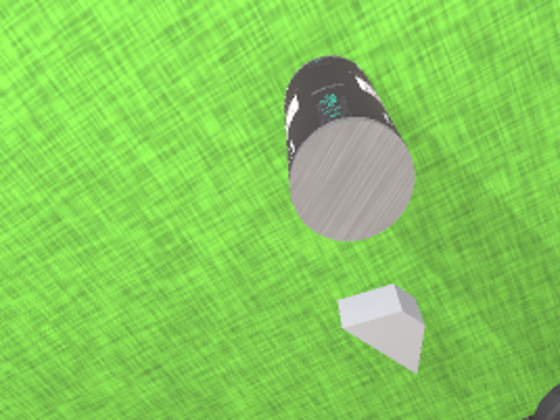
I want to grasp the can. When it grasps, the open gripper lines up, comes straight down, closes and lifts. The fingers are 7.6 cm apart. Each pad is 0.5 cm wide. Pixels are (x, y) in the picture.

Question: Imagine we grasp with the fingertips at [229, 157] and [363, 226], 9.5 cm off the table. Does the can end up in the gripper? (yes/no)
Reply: no
